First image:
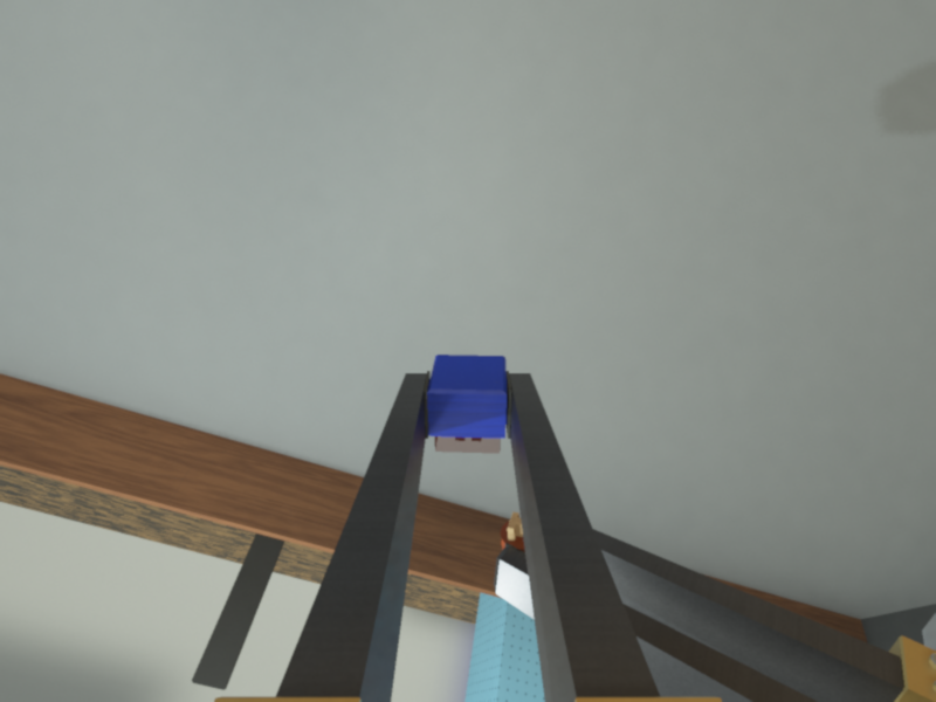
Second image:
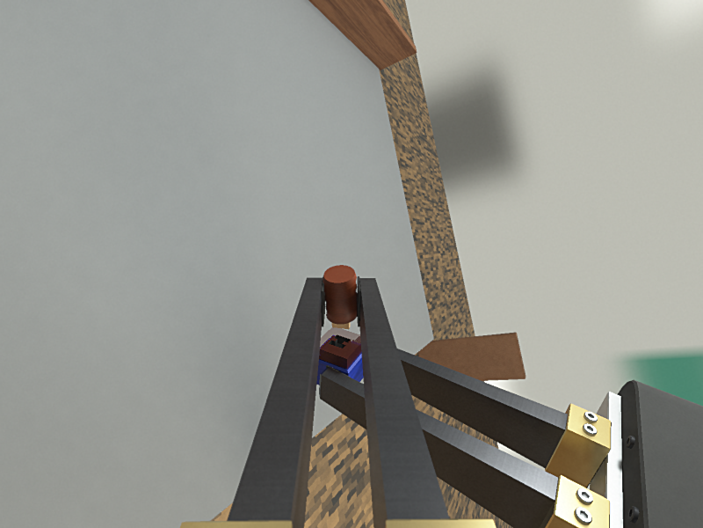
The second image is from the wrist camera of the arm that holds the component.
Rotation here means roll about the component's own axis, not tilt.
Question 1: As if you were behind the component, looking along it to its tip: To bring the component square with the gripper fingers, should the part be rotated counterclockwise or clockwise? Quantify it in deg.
counterclockwise, 14 degrees
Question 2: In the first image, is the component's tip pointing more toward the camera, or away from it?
toward
